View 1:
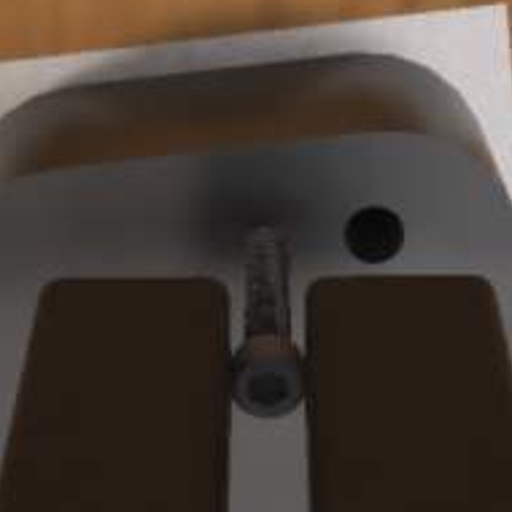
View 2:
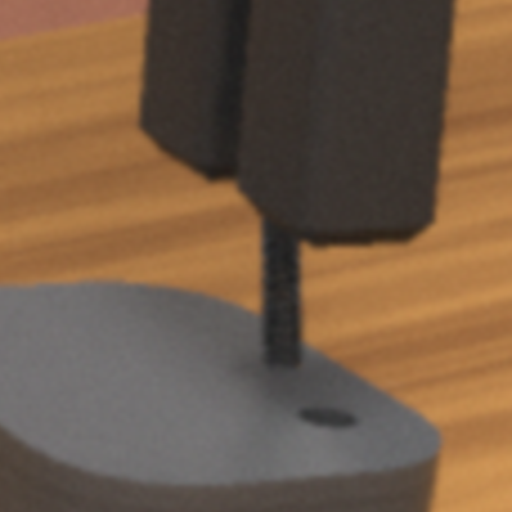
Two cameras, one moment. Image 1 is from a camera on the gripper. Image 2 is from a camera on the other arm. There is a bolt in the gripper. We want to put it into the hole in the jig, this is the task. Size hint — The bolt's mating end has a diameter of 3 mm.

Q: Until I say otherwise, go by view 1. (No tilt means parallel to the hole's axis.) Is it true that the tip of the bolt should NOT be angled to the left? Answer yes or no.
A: no

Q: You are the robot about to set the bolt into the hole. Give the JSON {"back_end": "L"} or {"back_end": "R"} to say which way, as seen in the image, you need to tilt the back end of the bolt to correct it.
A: {"back_end": "R"}

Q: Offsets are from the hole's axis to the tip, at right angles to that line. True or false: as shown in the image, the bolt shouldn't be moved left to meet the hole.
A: True

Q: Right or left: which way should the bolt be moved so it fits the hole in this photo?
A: right

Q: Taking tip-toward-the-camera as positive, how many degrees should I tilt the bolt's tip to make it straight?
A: -8 degrees
